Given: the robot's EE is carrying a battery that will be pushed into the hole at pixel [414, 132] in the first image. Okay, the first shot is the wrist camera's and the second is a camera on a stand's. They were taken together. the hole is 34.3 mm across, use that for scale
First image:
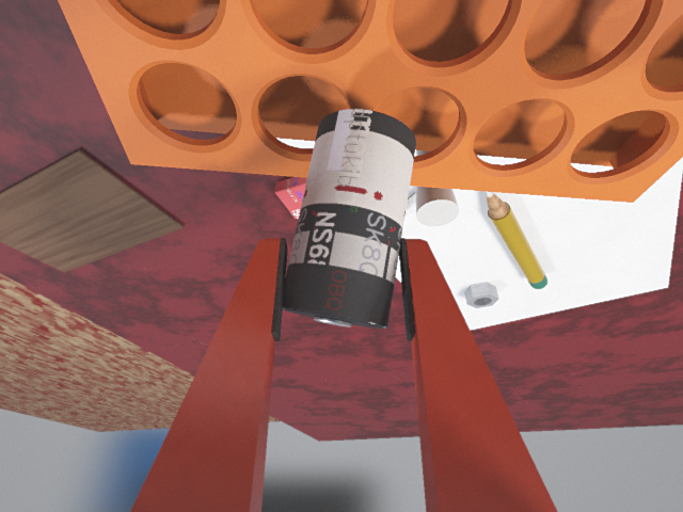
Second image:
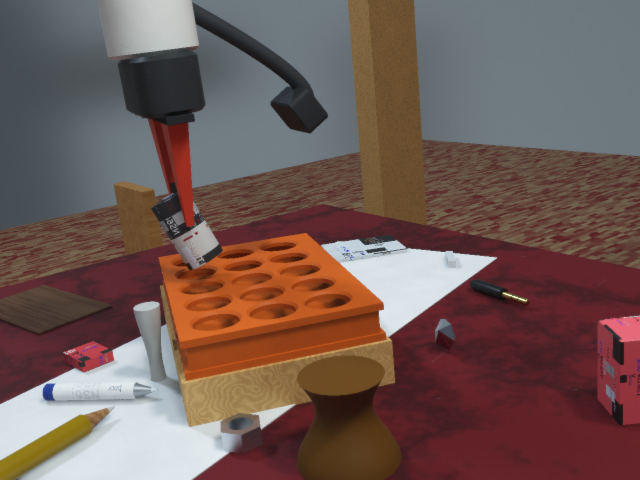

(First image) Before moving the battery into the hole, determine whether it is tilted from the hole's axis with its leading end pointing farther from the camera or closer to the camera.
Closer
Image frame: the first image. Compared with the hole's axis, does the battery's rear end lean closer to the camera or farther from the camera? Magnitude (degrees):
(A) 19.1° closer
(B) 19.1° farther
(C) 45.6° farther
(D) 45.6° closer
B
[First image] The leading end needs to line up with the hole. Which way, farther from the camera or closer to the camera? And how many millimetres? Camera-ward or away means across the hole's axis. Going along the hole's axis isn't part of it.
Farther, 14 mm
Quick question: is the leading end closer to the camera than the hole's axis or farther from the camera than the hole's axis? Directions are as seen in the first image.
Closer
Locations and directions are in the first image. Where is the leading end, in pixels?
[366, 137]
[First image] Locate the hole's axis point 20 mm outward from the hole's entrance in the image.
[420, 169]
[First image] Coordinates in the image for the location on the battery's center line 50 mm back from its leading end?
[339, 283]
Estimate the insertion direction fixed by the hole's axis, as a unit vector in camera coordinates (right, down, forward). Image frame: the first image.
[0.00, -0.83, 0.56]
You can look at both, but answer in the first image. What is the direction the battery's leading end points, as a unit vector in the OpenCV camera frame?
[0.18, -0.96, 0.21]
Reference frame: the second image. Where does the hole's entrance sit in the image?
[201, 286]
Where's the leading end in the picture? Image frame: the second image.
[206, 260]
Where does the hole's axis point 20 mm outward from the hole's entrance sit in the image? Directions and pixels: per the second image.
[198, 263]
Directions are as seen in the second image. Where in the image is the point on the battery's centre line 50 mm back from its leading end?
[175, 209]
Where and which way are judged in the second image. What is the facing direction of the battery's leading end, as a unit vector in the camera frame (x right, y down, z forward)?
[0.49, 0.85, 0.20]
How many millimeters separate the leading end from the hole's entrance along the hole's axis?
16 mm
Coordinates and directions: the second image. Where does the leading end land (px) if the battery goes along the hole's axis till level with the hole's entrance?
[208, 277]
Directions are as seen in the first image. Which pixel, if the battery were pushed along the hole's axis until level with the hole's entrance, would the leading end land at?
[365, 108]
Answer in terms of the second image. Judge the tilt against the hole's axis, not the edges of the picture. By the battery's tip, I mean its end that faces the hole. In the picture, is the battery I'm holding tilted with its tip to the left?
No
